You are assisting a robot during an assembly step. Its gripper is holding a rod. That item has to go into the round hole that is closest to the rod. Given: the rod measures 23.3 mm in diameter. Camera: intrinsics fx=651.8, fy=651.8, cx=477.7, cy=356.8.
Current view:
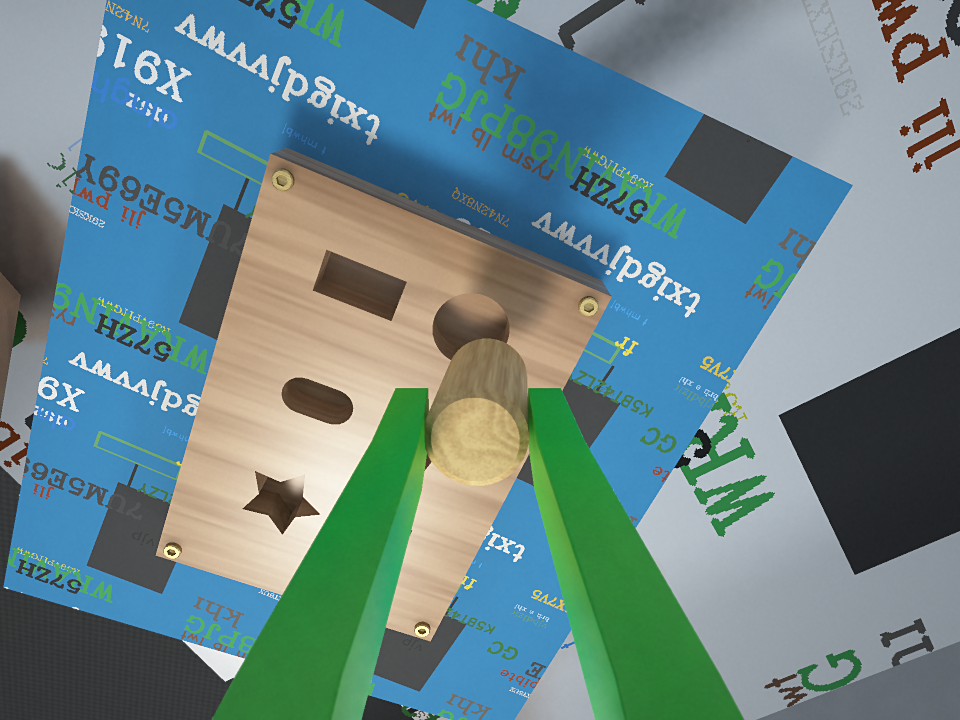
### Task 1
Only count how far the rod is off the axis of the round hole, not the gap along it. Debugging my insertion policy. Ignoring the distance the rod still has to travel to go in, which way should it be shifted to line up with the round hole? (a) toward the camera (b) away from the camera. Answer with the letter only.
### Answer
a
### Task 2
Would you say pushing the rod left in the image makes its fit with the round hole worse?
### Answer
No
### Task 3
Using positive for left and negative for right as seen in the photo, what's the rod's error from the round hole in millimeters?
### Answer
-5 mm
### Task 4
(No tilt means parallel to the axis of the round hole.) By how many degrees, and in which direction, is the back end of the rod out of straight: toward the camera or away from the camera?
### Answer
9°, toward the camera
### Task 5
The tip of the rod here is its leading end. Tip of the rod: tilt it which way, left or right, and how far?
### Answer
4° to the left
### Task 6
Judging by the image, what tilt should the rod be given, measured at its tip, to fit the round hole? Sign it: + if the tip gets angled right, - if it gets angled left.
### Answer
-4°
